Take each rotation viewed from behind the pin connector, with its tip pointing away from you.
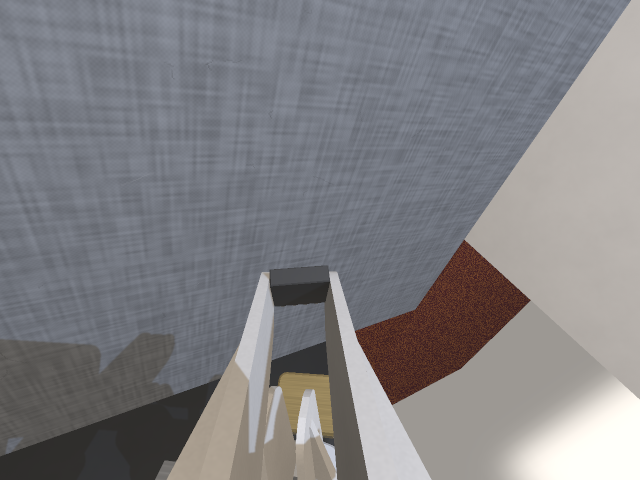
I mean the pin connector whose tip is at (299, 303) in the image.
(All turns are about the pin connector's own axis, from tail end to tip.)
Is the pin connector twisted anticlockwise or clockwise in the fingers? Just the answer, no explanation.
Anticlockwise
